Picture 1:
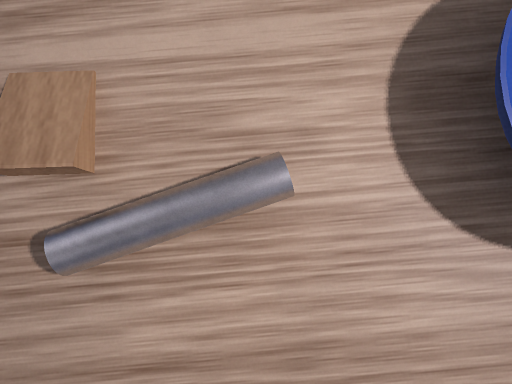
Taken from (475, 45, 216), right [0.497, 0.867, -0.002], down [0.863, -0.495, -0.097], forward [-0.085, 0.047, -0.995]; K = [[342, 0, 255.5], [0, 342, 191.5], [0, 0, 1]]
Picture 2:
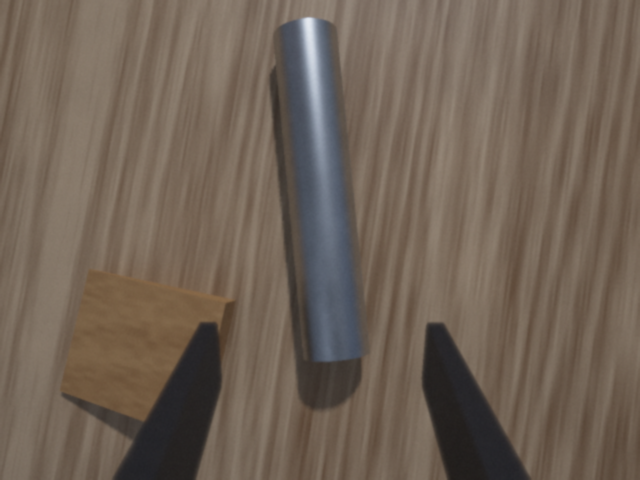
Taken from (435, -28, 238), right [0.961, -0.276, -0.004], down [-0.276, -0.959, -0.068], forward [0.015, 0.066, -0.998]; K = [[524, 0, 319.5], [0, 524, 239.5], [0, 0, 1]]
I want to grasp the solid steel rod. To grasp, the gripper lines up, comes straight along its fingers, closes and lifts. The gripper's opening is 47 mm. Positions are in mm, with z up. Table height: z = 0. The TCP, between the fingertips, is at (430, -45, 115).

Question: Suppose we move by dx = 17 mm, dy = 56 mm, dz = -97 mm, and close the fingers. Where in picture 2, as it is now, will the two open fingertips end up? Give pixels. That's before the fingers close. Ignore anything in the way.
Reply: (267, 178) and (378, 178)

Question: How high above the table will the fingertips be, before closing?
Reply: 18 mm

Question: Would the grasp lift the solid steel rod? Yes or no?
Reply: Yes
